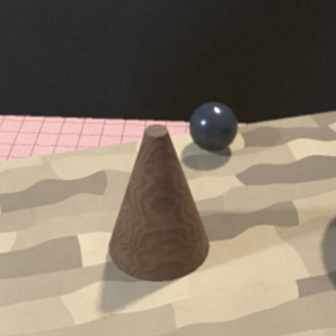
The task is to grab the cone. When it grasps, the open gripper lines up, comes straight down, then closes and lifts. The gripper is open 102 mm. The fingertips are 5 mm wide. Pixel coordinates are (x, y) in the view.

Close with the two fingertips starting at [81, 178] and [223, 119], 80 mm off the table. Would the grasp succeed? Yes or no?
Yes
